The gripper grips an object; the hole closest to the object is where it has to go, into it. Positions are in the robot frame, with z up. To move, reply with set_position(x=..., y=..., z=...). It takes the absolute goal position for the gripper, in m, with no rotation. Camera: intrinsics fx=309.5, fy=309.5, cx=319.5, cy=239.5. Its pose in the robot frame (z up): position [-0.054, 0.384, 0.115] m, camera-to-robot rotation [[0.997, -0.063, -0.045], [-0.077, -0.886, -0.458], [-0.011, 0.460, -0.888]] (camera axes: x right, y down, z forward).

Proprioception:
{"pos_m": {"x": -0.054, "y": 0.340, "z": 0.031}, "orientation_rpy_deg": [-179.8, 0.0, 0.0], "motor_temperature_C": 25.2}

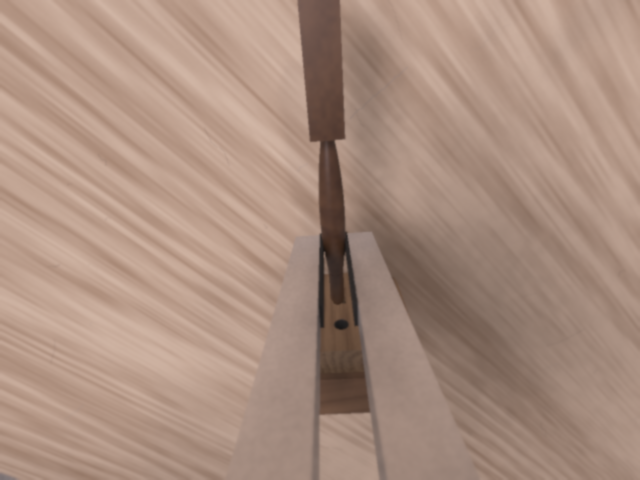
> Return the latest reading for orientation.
[-179.8, 0.0, 0.0]

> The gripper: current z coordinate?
0.031 m

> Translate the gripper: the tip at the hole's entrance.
set_position(x=-0.053, y=0.330, z=0.030)
